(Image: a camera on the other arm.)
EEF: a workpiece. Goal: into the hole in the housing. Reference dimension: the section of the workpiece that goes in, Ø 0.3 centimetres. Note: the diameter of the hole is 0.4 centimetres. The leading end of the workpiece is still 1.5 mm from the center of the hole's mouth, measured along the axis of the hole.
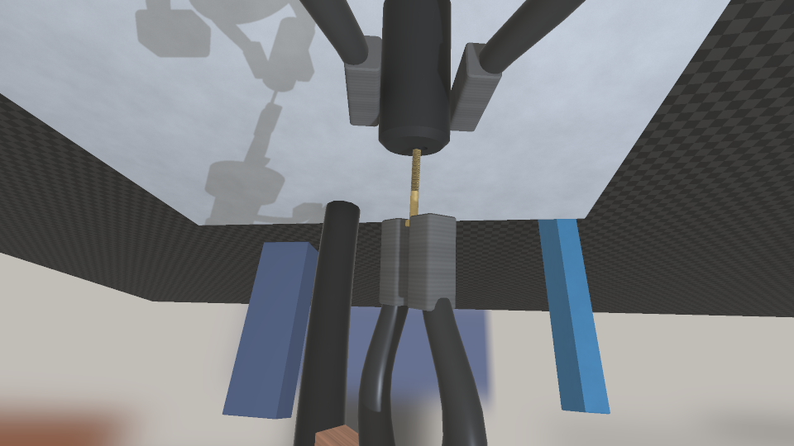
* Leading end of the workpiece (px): (416, 150)
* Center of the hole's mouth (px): (422, 148)
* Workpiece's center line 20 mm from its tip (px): (414, 206)
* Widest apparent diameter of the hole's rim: 11 px
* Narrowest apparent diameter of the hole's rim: 4 px
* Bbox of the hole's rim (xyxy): [416, 146, 427, 150]
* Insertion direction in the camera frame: [0.03, -0.99, 0.13]
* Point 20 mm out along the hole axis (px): (421, 203)
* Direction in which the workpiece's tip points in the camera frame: [0.05, -0.99, 0.10]
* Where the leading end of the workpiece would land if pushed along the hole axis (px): (416, 146)
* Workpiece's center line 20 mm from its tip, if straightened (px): (415, 206)

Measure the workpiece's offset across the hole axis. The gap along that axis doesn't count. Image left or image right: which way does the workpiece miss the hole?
Image left

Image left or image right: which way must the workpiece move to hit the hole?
Image right
